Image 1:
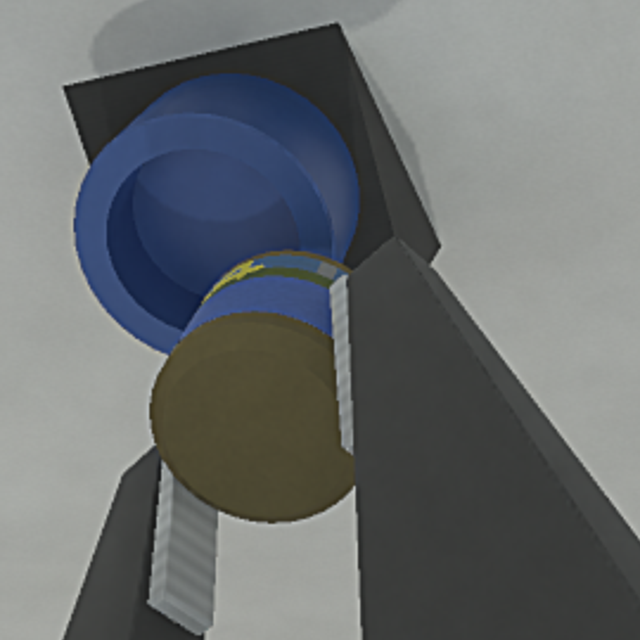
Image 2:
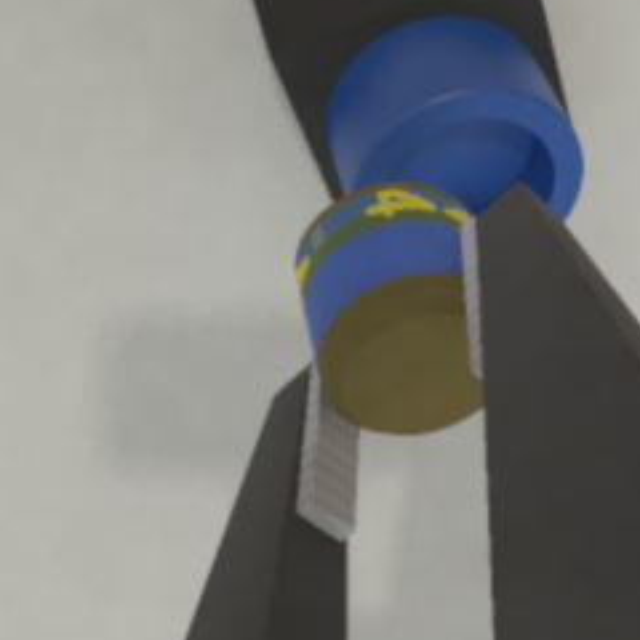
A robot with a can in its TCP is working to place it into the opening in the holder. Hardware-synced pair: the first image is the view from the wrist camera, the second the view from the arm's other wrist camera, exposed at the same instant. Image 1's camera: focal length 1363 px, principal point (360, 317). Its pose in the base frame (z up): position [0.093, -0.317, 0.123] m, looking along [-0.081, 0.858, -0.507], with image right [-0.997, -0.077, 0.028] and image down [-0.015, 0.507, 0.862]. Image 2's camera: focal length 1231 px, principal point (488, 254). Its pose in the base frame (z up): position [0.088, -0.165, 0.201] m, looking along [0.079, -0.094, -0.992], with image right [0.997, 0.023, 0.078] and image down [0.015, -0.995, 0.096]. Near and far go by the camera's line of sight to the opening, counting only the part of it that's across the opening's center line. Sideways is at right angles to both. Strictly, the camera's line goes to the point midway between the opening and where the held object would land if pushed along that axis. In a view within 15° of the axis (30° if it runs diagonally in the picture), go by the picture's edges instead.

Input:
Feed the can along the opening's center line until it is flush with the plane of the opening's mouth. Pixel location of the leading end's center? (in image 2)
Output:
(362, 179)

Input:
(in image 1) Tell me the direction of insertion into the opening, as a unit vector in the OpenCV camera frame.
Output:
[0.15, -0.41, 0.90]

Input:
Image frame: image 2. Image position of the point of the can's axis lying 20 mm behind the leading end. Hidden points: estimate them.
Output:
(419, 355)

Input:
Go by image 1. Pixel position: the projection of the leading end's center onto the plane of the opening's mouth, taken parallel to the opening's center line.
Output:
(321, 289)

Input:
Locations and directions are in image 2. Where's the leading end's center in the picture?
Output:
(384, 246)

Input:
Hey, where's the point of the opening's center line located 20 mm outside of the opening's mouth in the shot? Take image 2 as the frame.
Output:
(509, 284)

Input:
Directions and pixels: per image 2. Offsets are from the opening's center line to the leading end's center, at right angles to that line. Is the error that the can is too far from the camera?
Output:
No

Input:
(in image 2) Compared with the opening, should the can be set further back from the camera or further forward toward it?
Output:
Further back

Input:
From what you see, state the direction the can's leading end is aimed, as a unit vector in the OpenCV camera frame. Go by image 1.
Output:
[0.15, -0.41, 0.90]

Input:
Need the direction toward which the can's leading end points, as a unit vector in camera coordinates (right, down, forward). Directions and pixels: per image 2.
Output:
[-0.26, -0.63, 0.73]

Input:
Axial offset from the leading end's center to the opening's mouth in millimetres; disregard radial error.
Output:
14 mm

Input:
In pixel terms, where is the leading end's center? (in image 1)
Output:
(299, 337)

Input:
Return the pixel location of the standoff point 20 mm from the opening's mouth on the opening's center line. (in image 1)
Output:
(157, 308)

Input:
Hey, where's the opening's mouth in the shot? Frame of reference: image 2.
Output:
(470, 192)

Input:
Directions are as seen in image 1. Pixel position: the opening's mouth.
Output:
(202, 245)

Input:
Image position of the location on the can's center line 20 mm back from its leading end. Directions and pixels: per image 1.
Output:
(263, 418)
